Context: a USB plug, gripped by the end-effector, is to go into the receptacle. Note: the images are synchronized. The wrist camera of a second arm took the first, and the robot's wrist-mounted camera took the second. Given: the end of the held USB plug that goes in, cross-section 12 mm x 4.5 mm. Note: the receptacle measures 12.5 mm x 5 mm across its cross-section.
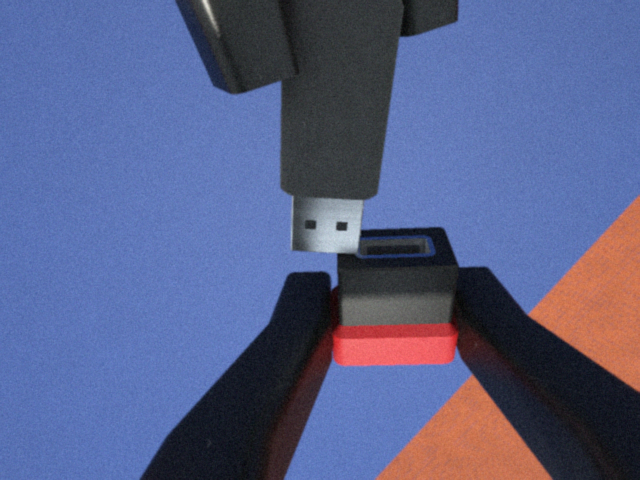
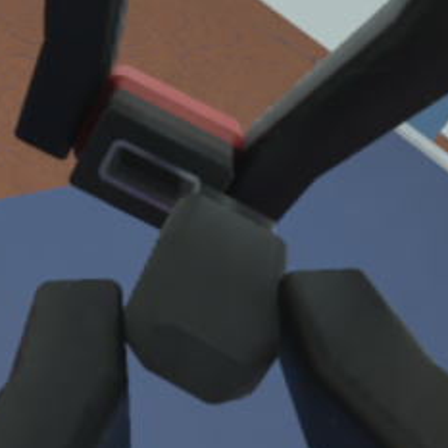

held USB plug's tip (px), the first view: (324, 246)
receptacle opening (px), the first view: (393, 246)
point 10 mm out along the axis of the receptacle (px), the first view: (395, 198)
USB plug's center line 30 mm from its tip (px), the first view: (337, 74)
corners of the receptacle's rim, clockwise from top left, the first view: (358, 240), (426, 238), (430, 253), (360, 255)
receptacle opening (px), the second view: (149, 178)
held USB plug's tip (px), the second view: (231, 214)
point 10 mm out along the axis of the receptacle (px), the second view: (144, 202)
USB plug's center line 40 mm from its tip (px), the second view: (196, 339)
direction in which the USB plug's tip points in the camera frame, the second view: [0.29, -0.33, 0.90]
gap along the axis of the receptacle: 1.4 mm
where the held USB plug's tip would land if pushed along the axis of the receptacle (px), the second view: (231, 211)
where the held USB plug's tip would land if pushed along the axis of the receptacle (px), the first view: (324, 252)

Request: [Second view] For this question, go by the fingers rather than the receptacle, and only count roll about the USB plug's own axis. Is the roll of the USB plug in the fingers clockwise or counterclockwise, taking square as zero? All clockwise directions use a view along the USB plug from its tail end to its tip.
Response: clockwise

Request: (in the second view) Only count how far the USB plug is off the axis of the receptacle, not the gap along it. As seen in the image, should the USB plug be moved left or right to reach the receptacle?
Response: Left

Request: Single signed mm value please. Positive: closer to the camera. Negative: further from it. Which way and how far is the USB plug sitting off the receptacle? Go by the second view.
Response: -4.2

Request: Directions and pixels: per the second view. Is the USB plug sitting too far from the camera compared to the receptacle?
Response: Yes

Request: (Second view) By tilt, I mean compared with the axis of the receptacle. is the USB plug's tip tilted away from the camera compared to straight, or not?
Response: yes

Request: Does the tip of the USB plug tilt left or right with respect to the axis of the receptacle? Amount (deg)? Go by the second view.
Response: right, 6.0 degrees

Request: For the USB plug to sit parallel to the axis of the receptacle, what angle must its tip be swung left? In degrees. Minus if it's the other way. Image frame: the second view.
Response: 6.0

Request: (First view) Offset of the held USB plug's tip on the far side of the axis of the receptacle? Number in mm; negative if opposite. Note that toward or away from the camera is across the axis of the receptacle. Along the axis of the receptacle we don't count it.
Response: -1.8

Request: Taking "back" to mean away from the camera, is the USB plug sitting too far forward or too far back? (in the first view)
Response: too far forward
